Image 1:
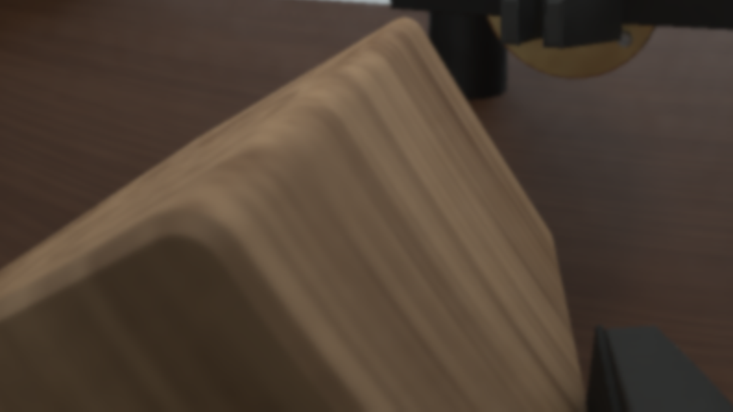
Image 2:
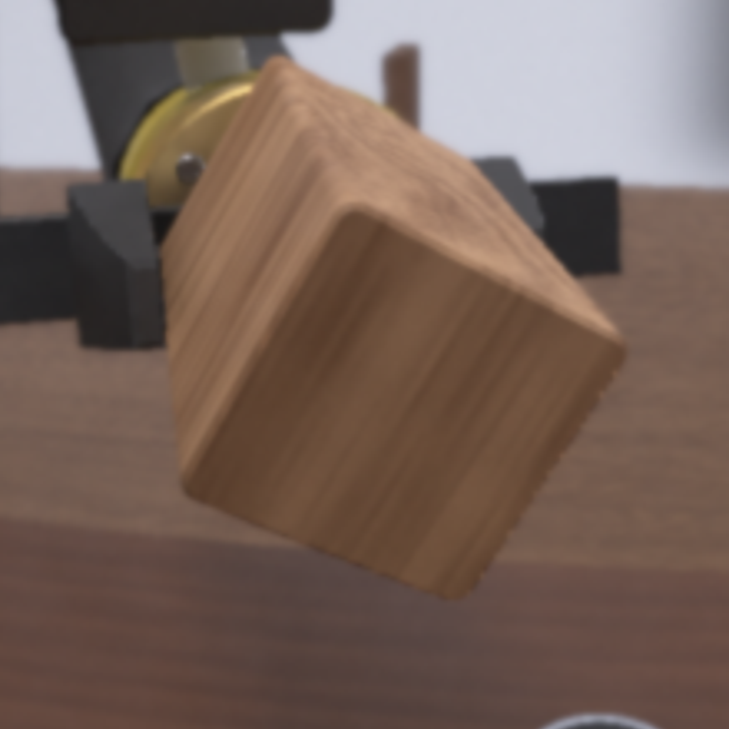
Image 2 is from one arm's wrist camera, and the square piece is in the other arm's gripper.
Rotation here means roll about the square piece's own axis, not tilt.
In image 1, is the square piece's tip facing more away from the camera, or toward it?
away
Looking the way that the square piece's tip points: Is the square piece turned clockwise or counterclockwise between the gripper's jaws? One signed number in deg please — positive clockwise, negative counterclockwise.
-31
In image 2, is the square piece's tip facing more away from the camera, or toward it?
toward
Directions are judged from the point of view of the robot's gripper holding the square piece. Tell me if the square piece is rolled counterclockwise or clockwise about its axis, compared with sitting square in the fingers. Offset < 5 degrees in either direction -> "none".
counterclockwise
